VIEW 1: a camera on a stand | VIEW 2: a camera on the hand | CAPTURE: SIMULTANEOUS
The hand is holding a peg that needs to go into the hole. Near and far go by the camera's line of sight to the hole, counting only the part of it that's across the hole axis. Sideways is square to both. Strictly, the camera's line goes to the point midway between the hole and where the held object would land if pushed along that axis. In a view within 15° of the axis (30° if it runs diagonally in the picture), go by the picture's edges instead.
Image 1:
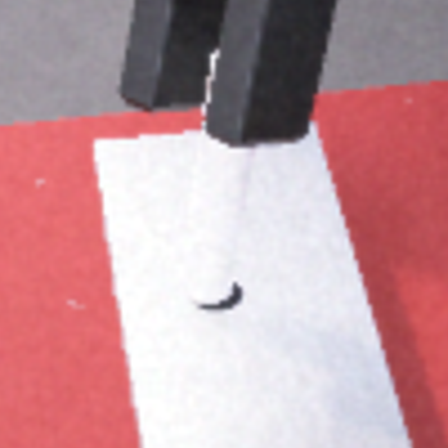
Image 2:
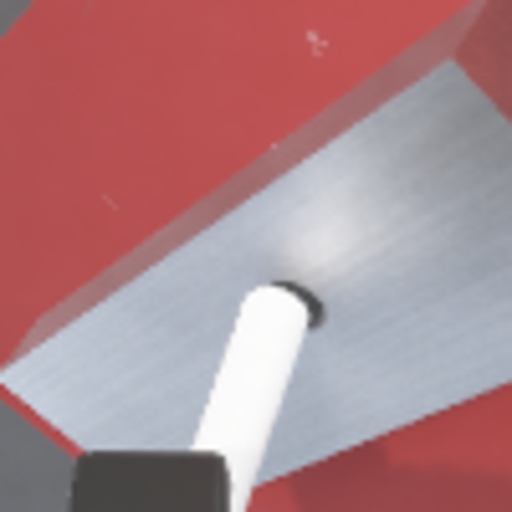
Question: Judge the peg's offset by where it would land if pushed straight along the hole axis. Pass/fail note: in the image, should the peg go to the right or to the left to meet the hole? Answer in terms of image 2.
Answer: To the right

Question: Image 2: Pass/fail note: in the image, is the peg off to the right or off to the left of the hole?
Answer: Off to the left

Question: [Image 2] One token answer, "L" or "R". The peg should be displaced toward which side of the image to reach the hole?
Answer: R

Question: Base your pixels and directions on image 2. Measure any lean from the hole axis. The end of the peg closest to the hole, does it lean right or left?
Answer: It leans left.

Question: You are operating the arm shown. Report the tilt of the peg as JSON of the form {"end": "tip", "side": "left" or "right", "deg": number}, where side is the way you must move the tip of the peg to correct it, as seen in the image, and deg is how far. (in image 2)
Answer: {"end": "tip", "side": "right", "deg": 11}
